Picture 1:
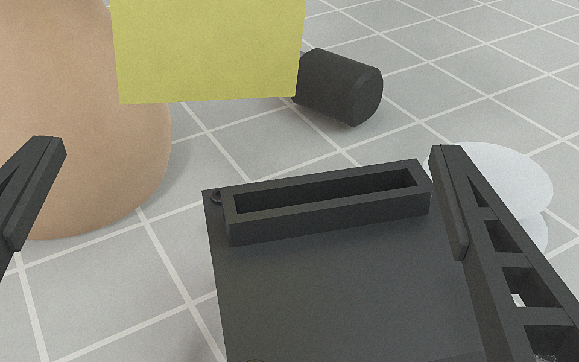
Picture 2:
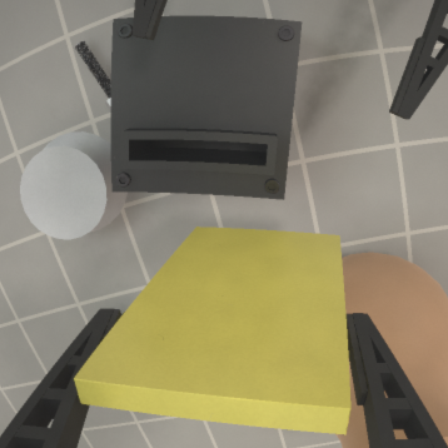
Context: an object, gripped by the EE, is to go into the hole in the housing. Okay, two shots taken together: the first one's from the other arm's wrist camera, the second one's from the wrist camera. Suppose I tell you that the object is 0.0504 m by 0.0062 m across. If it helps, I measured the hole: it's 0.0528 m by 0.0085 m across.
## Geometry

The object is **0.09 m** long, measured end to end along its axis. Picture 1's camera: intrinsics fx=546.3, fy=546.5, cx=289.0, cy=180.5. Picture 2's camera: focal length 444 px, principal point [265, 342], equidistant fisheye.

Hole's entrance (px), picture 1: [326, 190]
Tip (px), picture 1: [209, 95]
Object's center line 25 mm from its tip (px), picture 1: [210, 11]
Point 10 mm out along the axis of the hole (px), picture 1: [327, 162]
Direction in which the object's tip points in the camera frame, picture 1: [-0.10, 0.79, 0.61]
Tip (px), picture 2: [266, 238]
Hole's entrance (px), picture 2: [196, 151]
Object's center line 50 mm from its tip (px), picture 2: [242, 302]
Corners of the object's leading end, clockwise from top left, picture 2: [196, 226], [339, 235], [338, 251], [197, 242]
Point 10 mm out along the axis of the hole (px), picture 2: [192, 155]
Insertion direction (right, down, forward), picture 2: [0.01, -0.55, 0.84]
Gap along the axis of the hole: 20 mm
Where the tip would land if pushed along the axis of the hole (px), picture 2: [267, 220]
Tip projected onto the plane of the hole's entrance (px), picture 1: [216, 152]

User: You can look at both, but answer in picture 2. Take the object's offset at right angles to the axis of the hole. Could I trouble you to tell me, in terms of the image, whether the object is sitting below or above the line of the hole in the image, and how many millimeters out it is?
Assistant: Below, 28 mm

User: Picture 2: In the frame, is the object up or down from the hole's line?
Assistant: It's down from the line in the frame.

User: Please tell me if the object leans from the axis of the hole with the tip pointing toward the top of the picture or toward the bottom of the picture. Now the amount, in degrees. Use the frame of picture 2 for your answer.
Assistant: Down, 1°

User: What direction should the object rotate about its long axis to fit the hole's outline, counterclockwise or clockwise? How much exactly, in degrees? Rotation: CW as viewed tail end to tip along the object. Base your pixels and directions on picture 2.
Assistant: Clockwise, 3°

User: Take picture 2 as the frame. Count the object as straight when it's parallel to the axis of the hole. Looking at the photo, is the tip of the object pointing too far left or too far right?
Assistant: It's pointing too far right.

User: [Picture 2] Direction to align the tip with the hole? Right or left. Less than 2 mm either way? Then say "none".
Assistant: Left

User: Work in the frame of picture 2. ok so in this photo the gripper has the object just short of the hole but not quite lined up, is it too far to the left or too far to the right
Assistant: too far to the right

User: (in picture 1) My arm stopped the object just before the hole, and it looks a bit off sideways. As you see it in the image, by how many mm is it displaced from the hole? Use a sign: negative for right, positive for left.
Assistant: +32 mm

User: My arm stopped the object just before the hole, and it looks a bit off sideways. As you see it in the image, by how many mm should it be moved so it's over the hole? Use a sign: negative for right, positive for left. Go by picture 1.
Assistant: -32 mm
